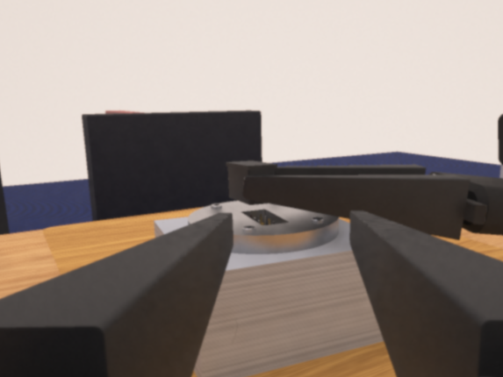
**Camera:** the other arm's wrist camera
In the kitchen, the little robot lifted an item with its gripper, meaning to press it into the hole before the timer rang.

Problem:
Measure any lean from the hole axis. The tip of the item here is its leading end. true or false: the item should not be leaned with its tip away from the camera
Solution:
false
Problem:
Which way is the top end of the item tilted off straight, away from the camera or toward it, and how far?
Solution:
Away from the camera, 4 degrees
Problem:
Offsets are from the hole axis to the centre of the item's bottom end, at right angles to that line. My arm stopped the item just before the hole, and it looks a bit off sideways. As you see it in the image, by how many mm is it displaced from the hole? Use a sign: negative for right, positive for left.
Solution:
+6.1 mm
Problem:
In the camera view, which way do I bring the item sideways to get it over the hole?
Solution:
To the right
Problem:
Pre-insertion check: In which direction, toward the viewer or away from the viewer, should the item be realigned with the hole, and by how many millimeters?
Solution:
Away from the viewer, 3.5 mm
